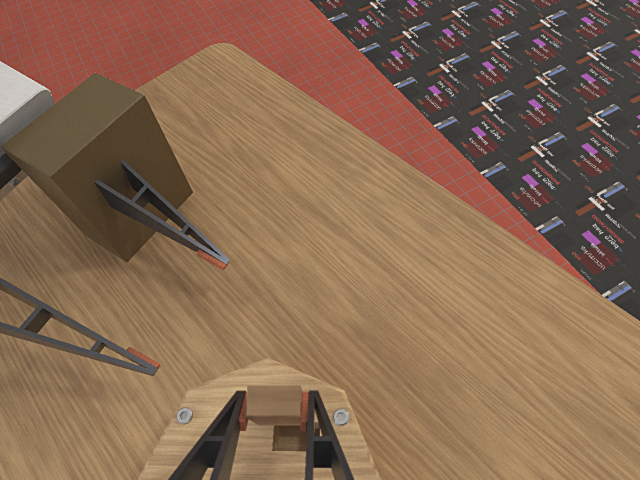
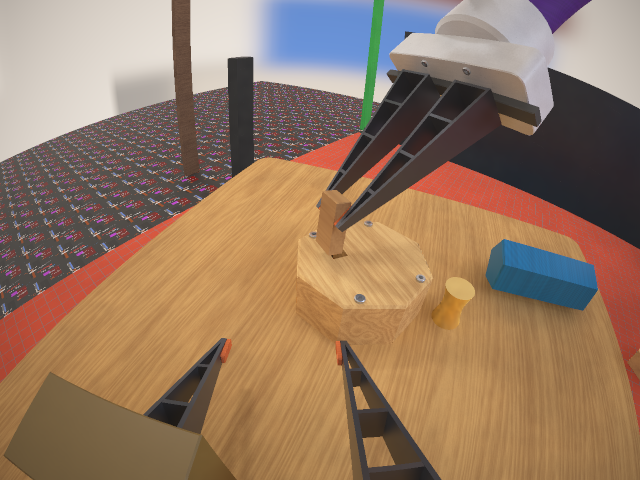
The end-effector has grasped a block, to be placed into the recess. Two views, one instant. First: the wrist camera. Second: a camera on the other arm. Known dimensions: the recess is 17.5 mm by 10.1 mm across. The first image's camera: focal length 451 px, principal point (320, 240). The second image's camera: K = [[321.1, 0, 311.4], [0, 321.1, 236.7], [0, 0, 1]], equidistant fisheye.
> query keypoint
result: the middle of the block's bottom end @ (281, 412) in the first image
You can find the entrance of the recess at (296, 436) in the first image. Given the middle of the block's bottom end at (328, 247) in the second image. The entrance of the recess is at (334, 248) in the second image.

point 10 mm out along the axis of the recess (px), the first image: (293, 432)
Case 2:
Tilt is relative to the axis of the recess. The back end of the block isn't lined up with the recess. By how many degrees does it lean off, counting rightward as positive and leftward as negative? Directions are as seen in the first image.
+3.6°
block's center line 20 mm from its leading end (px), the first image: (277, 405)
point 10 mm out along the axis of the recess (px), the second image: (336, 235)
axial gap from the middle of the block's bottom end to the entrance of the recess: 7 mm
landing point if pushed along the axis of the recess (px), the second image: (327, 256)
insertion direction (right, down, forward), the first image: [0.06, 0.52, 0.85]
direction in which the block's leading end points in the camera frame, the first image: [0.00, 0.44, 0.90]
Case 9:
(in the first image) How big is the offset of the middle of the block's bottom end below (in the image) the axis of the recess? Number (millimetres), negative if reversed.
-7
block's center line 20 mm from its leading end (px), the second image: (333, 217)
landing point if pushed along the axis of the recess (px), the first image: (284, 415)
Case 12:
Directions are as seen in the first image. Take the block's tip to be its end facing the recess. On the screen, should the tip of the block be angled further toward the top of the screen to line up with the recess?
No
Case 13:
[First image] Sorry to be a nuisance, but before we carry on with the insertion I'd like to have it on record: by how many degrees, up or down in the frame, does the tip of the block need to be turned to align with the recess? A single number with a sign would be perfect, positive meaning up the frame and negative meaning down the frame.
-5.0°
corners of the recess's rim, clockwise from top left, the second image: (321, 242), (335, 239), (348, 255), (333, 259)
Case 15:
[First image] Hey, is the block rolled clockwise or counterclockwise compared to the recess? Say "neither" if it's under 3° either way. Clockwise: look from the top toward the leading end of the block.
neither
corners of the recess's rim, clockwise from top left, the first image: (274, 421), (320, 422), (319, 451), (272, 450)
